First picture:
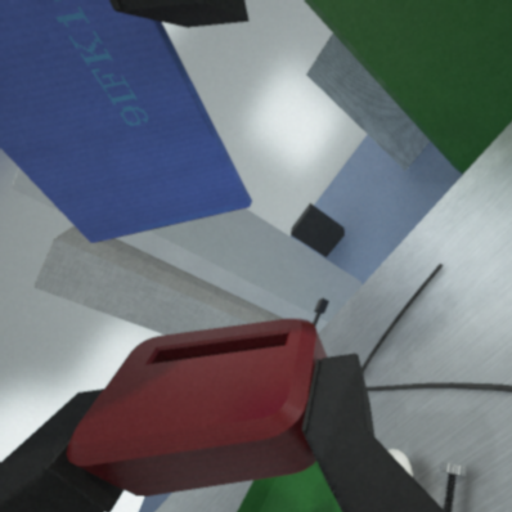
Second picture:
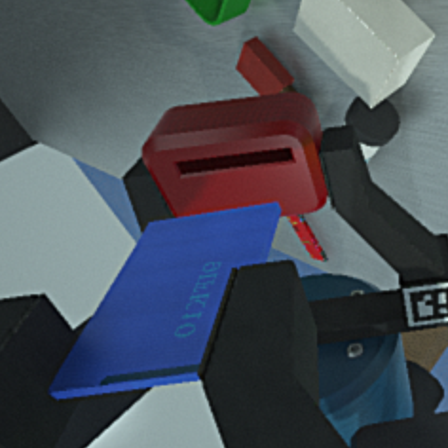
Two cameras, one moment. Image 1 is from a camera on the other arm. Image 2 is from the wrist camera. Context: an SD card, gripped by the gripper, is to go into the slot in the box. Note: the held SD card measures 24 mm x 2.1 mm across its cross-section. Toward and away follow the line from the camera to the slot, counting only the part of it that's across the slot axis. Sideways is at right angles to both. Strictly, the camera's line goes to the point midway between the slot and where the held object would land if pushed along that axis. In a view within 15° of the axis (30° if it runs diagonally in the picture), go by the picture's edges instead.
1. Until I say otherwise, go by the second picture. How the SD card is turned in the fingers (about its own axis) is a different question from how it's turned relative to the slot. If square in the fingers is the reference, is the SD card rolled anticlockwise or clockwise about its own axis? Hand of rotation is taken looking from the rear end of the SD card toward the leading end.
Anticlockwise
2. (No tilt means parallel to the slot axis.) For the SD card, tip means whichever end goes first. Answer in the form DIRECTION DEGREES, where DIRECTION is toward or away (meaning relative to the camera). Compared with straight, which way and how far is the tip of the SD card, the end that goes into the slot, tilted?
toward 2.3
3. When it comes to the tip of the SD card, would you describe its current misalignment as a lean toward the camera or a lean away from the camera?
Toward
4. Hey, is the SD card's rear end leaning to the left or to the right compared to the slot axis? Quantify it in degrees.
Left, 3.5°
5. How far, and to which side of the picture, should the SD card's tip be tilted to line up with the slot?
3.5° to the left
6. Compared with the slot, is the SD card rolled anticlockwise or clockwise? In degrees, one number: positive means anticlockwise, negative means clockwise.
5.2
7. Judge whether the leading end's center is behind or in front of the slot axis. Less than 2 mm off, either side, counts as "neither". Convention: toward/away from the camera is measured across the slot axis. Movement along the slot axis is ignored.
In front
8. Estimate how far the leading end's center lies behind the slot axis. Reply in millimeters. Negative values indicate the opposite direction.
-5
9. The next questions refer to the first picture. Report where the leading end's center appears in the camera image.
(174, 222)
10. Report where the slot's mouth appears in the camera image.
(220, 346)
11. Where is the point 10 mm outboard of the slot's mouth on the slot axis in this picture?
(192, 307)
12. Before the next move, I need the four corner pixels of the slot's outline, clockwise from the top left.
(157, 348), (287, 330), (284, 343), (148, 362)
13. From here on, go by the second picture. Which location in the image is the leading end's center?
(215, 215)
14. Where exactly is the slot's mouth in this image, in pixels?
(235, 162)
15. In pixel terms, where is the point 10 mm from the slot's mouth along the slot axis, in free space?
(225, 190)
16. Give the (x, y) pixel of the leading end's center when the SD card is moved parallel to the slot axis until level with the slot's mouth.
(240, 144)
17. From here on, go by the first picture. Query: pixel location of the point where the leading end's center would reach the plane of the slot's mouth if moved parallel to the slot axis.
(240, 328)
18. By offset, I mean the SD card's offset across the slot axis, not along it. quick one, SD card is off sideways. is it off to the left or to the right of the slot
to the right
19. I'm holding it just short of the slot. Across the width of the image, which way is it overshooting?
To the right.
